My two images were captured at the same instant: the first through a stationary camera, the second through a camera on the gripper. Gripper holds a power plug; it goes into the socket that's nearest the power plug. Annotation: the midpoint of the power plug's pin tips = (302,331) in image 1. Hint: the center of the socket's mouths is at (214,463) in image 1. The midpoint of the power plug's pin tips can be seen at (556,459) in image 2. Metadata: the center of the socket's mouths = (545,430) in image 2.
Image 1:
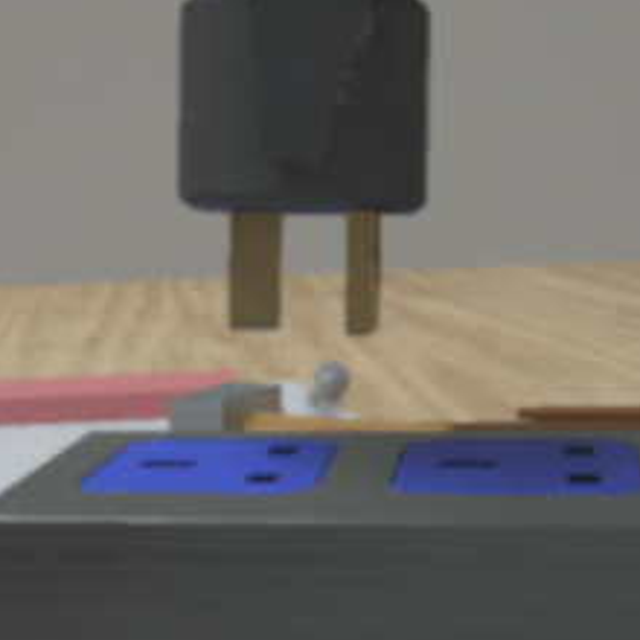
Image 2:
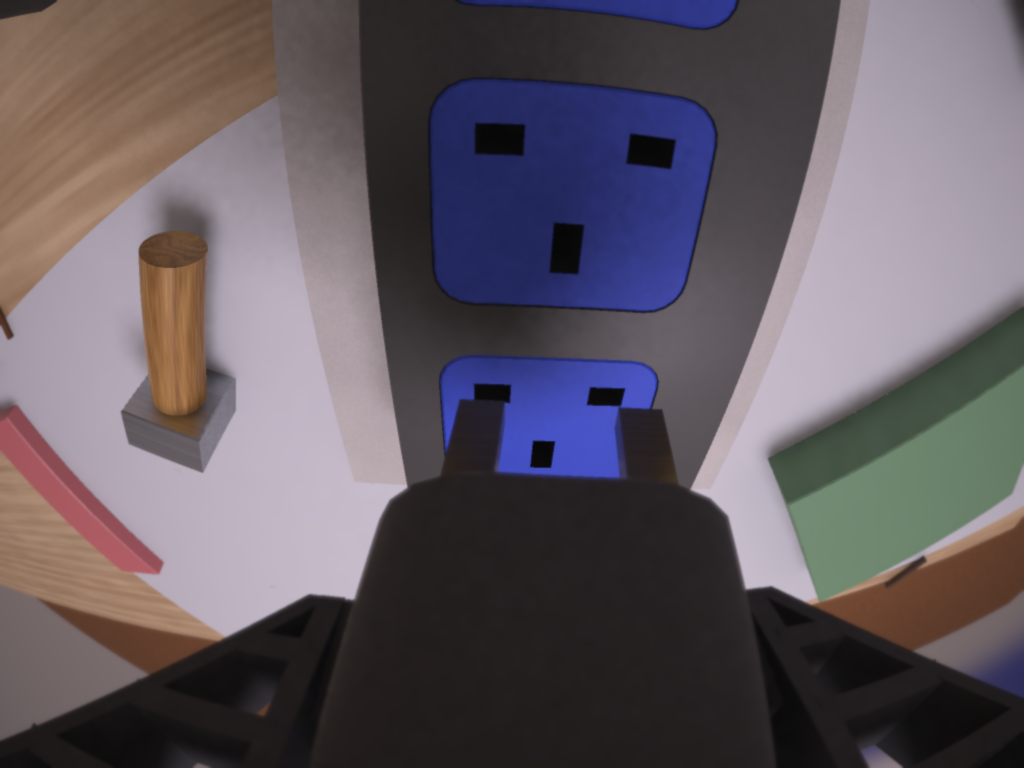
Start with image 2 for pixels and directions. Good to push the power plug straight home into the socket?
No. Tilt the power plug's tail end 4.4° right and 2.8° away from the camera, pivoting on its tip. Roll it 2.4° clockwise, as seen from its tail end. Shift the power plug 1.6 mm left and 14.6 mm away from the camera. Then slide it straight in.
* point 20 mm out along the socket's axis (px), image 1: (209,339)
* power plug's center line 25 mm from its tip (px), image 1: (304,171)
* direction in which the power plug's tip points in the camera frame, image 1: [-0.02, 1.00, 0.01]
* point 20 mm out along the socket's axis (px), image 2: (550,510)
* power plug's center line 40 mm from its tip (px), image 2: (546,725)
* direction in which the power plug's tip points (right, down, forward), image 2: [0.08, -0.61, 0.79]
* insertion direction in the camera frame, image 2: [0.00, -0.64, 0.77]
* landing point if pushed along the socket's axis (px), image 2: (549,374)
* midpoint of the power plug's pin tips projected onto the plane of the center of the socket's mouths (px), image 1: (306,463)
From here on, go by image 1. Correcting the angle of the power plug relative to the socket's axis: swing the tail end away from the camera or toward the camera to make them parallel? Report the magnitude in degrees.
toward, 4.4°
